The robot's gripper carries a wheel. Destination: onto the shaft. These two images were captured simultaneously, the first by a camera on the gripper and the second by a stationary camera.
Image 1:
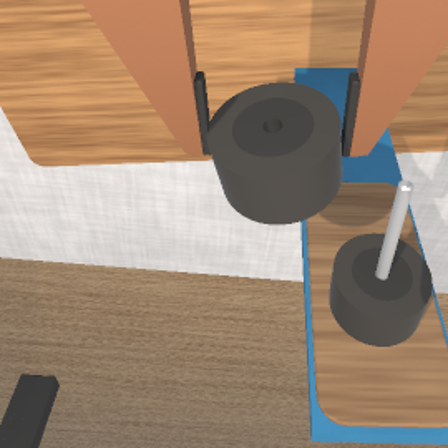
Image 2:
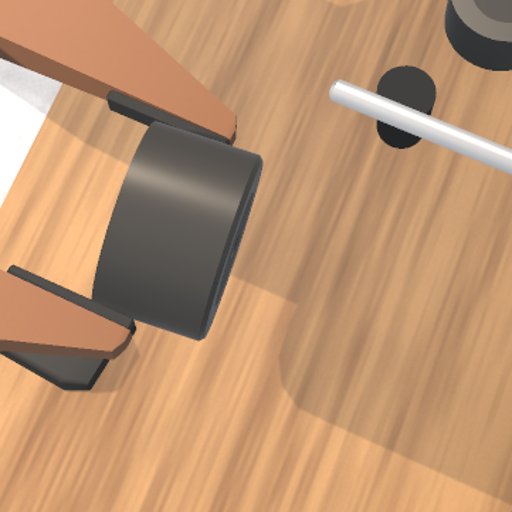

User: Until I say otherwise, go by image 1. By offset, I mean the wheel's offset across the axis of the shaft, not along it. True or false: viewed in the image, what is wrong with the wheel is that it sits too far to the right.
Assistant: False

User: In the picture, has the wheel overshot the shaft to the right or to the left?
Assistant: It has overshot to the left.

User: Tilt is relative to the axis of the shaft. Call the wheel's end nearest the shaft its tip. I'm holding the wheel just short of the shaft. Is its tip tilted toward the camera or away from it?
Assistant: Away from the camera.

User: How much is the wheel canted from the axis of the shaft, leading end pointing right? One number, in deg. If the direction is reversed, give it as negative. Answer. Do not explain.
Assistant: 6.1

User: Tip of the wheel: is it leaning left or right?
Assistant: Right.
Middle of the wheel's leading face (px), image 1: (281, 175)
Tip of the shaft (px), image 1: (406, 183)
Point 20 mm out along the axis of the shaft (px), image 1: (422, 126)
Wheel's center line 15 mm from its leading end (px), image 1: (274, 136)
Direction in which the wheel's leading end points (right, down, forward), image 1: [0.14, 0.69, 0.71]
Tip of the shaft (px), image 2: (331, 88)
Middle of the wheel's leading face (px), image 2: (234, 249)
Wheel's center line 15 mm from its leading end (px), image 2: (147, 220)
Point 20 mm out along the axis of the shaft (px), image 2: (226, 45)
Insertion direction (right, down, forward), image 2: [0.91, 0.38, -0.17]
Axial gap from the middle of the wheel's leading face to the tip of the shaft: 0.003 m
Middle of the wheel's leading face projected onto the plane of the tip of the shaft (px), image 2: (248, 255)
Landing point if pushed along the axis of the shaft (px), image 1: (281, 181)
